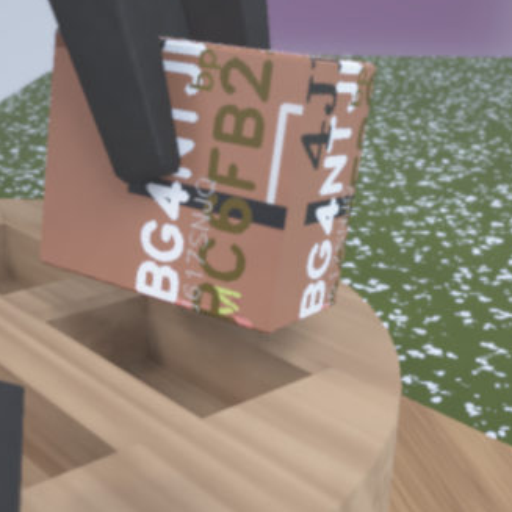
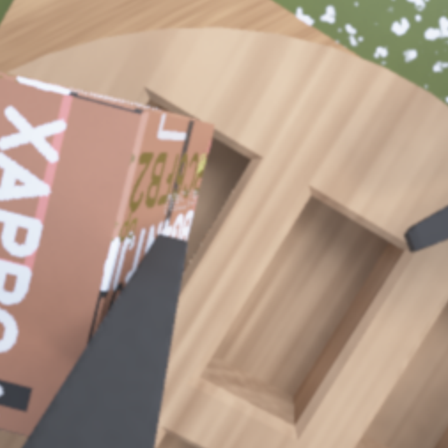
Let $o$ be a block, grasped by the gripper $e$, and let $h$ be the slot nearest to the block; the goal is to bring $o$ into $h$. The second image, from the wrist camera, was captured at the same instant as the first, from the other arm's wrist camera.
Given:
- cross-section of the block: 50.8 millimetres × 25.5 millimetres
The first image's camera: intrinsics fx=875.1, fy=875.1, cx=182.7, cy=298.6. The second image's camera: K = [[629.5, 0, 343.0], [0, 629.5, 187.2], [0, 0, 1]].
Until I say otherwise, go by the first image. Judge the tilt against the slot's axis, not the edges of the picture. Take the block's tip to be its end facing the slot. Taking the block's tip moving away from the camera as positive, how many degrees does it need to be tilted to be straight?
5°
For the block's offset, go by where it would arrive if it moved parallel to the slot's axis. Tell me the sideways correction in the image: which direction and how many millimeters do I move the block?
Left, 2.5 mm
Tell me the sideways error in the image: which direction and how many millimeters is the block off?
Right, 2.5 mm
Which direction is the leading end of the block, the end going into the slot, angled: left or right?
left
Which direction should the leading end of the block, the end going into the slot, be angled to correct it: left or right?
right
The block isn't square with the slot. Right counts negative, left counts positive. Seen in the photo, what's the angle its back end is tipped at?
-6°
